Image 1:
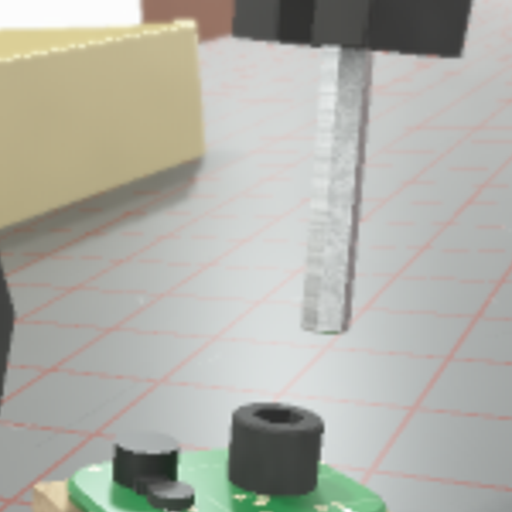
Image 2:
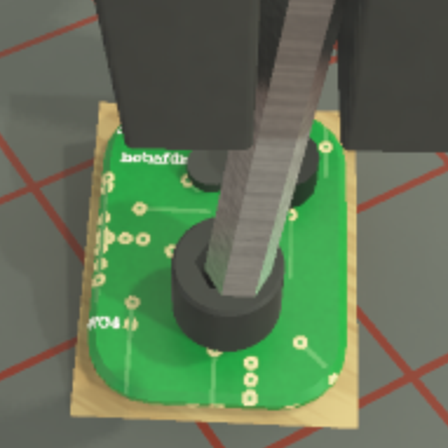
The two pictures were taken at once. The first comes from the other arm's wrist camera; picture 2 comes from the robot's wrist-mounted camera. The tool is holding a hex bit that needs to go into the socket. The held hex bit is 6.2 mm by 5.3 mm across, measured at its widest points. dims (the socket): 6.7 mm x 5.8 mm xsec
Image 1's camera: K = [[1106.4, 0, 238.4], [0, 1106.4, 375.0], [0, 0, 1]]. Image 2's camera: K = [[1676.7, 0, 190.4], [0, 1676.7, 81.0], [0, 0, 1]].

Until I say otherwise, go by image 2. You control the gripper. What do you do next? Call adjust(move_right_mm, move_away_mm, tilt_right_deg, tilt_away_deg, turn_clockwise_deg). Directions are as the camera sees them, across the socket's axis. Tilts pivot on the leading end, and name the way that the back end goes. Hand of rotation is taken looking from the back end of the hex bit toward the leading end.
adjust(-0.9, 6.4, -5, 1, 2)
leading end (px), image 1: x=325, y=331
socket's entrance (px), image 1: x=278, y=415
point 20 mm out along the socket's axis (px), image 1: x=296, y=255
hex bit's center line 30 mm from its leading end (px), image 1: x=345, y=83
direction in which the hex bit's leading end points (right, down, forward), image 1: [-0.07, 0.98, 0.19]
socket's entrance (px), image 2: x=227, y=263
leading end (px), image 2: x=237, y=271
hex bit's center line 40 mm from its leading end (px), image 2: x=297, y=26
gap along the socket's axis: 0.0102 m
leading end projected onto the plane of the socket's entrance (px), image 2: x=235, y=321
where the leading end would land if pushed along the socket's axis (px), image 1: x=315, y=409
